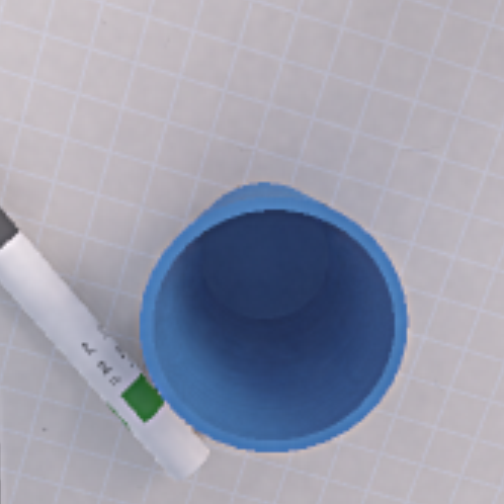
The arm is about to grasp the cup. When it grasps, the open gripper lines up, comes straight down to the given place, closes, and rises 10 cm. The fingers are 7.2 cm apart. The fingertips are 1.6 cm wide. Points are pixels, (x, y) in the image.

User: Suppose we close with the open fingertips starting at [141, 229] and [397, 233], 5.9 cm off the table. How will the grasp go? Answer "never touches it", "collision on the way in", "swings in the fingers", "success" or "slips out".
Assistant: success
